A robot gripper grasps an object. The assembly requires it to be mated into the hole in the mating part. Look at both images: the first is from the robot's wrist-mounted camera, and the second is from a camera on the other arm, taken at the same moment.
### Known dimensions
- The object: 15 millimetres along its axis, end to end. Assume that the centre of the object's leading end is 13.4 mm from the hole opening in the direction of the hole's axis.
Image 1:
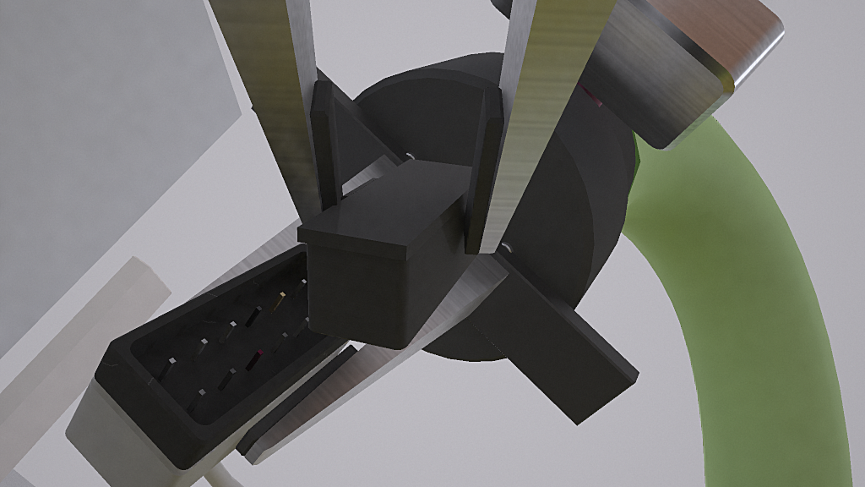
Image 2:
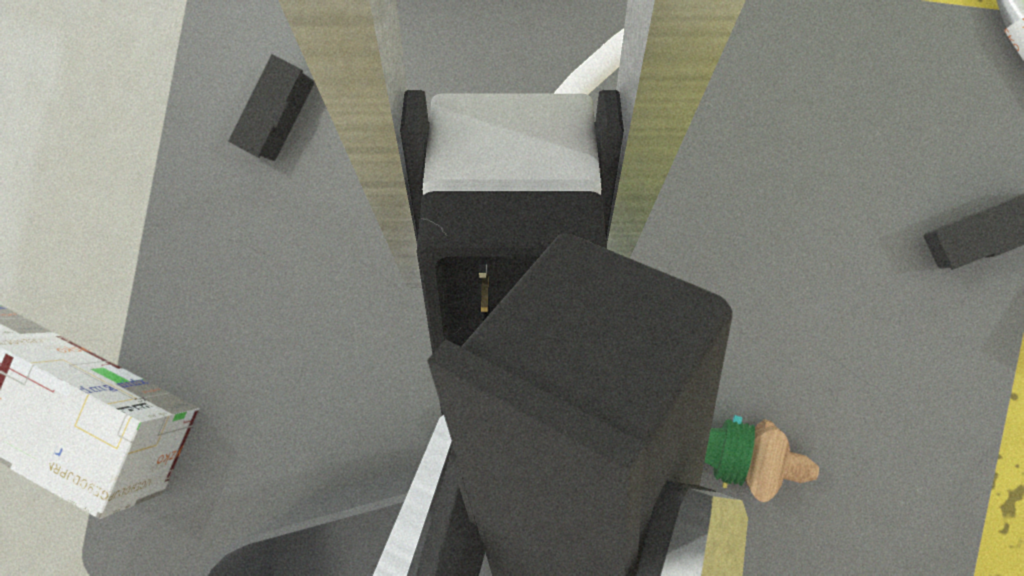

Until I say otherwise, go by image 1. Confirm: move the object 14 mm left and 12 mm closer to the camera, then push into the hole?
No. Swing the object's tail end 34° right and 8° closer to the camera, pivoting on its leading end. Twist it 7° clockwise, as seen from its tail end. Then make that move, and guide it straight in.
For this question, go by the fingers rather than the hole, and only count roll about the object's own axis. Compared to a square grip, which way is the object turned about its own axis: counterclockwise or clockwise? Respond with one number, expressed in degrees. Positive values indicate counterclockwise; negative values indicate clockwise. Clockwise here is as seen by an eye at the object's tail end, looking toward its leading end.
-21
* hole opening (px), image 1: (263,323)
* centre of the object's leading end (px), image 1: (405,285)
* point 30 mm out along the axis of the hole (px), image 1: (359,187)
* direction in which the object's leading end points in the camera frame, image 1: [-0.04, 0.93, 0.36]
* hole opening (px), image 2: (511,364)
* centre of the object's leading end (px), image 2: (635,406)
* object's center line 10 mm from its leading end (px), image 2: (577,492)
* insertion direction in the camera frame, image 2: [0.00, -0.80, 0.61]
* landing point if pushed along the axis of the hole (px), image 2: (622,289)
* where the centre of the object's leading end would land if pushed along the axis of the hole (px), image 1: (364,334)
